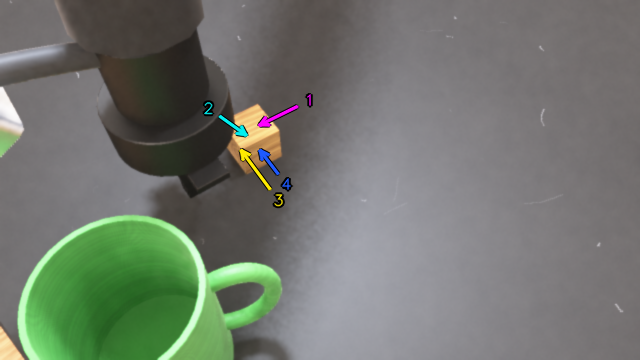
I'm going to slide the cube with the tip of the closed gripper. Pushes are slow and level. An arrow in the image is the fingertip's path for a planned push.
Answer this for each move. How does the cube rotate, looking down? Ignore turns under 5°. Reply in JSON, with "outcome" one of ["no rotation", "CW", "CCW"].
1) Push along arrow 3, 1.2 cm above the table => {"outcome": "CW"}
